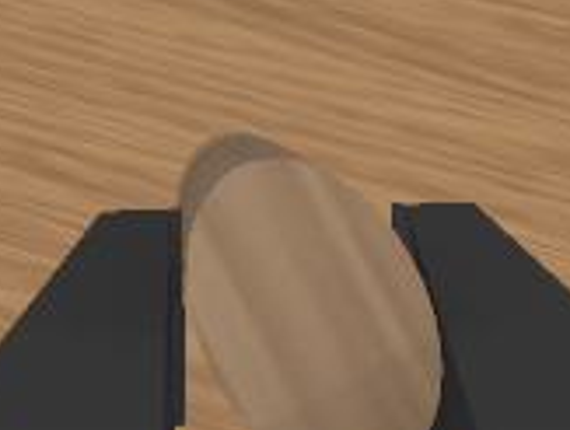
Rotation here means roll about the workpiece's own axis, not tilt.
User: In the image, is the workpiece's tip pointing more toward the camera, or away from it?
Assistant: Away

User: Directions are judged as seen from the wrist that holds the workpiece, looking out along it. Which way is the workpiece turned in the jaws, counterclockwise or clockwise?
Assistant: Counterclockwise
